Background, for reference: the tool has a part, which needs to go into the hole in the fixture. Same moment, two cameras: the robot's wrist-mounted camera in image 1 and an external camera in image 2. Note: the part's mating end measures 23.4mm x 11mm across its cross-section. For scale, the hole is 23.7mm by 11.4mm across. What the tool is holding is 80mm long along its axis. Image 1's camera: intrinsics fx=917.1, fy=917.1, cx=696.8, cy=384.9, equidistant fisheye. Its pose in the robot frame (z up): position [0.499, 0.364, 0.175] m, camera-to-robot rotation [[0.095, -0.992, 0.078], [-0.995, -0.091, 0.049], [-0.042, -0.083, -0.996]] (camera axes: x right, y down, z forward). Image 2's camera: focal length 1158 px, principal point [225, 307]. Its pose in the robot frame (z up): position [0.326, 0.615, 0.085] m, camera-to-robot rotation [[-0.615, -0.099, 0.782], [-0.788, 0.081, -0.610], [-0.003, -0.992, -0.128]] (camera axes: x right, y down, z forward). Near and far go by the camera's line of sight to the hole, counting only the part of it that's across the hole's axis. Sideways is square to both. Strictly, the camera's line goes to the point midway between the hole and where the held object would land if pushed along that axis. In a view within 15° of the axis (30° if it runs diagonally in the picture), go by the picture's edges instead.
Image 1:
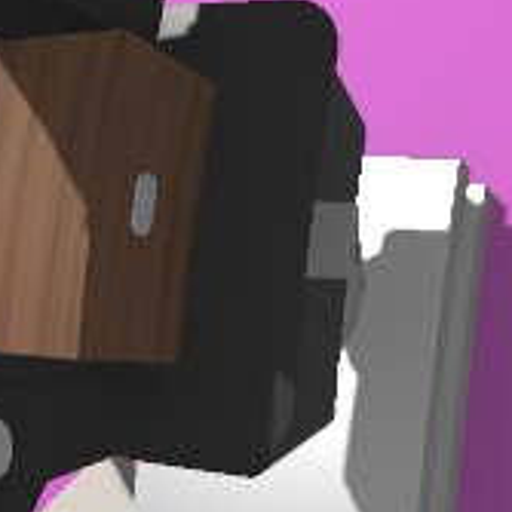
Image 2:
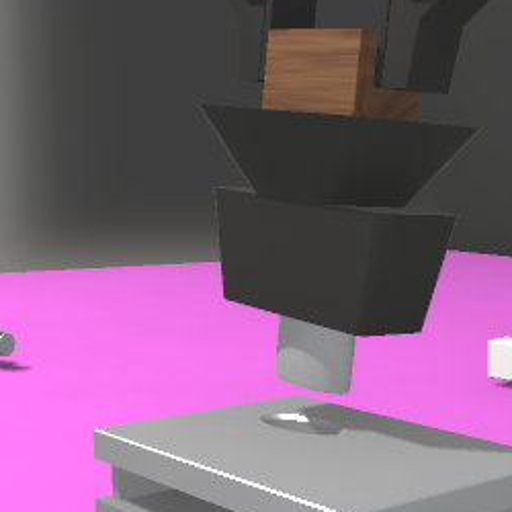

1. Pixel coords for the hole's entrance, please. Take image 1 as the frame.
[330, 292]
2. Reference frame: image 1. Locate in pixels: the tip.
[329, 278]
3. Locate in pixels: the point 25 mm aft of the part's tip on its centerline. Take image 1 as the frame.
[264, 260]
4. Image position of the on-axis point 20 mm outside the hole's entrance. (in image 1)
[280, 270]
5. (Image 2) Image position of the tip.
[311, 383]
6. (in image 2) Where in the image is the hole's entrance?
[301, 423]
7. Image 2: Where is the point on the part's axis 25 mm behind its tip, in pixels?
[321, 277]
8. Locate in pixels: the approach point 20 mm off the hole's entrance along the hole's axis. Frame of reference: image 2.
[302, 338]
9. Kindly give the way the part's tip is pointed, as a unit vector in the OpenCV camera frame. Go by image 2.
[-0.08, 0.98, 0.16]
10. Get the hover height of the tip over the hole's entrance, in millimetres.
8.9
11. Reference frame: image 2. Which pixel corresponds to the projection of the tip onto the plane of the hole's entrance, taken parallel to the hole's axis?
[311, 420]
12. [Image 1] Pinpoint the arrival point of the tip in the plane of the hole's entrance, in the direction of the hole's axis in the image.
[349, 288]
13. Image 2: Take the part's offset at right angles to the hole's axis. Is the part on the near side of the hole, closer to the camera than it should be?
No
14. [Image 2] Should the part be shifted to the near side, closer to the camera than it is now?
Yes
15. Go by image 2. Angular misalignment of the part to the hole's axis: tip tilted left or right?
Left
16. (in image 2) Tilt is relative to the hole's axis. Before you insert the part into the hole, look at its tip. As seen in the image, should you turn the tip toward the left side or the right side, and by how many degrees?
The right side, 5 degrees
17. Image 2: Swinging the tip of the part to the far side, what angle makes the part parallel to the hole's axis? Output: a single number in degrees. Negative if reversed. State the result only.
-1
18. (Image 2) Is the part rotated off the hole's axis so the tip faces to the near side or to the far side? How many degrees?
1° to the far side
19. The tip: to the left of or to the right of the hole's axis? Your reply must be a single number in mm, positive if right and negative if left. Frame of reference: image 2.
2.2
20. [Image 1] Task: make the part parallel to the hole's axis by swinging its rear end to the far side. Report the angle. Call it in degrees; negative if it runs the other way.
4
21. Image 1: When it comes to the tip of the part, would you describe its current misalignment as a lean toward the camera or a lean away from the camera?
Away
